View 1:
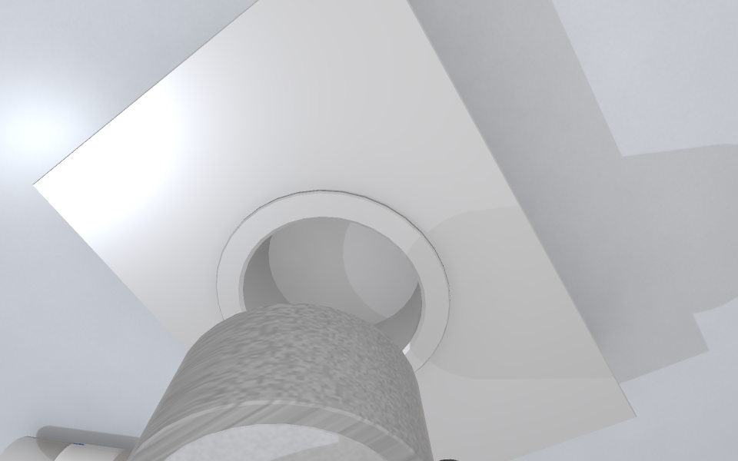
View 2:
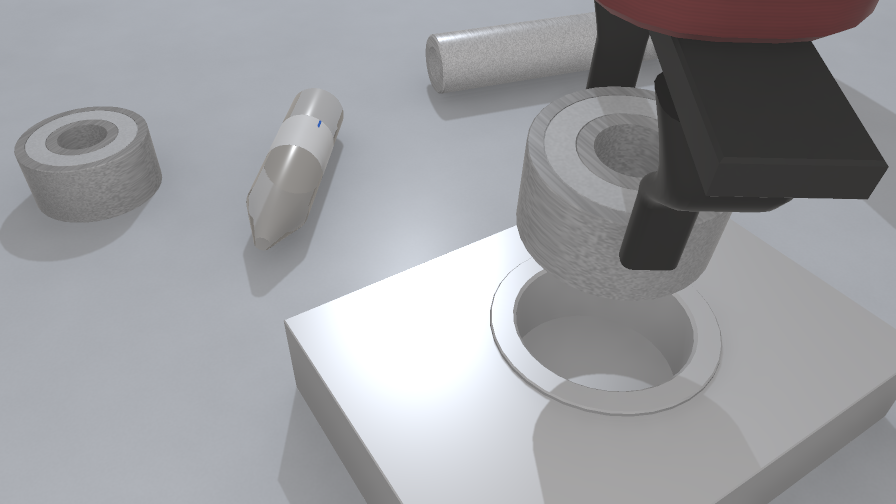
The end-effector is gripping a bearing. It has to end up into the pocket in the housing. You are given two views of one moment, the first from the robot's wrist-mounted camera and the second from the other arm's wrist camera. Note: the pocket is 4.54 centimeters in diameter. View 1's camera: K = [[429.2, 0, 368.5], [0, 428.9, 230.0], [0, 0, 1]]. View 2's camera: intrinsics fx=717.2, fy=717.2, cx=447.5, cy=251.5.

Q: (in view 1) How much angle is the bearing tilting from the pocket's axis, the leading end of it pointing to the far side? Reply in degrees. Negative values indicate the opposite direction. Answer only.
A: 3.2
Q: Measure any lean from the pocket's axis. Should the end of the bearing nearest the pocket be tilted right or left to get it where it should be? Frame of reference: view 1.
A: right
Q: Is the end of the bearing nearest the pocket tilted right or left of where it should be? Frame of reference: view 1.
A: left
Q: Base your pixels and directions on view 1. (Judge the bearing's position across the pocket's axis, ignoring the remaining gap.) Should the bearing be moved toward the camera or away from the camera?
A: toward the camera
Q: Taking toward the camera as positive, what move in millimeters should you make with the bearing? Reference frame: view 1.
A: 2.6 mm
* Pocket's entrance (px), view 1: (330, 304)
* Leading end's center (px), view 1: (298, 408)
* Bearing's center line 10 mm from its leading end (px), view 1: (291, 454)
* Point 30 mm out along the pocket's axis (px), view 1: (301, 393)
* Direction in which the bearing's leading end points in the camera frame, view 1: [-0.04, -0.37, 0.93]
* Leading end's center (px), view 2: (613, 223)
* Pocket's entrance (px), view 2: (604, 319)
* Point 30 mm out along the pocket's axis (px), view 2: (624, 228)
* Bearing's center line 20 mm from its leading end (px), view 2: (632, 157)
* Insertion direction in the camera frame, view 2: [-0.01, 0.76, 0.65]
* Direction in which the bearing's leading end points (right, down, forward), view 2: [-0.03, 0.67, 0.75]
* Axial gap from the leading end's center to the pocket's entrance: 31.1 mm
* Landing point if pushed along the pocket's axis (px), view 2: (594, 317)
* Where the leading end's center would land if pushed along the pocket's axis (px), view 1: (328, 313)
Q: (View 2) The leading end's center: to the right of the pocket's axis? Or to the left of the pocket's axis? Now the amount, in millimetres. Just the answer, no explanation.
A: Left, 2.6 mm
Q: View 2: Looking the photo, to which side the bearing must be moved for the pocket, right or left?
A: Right
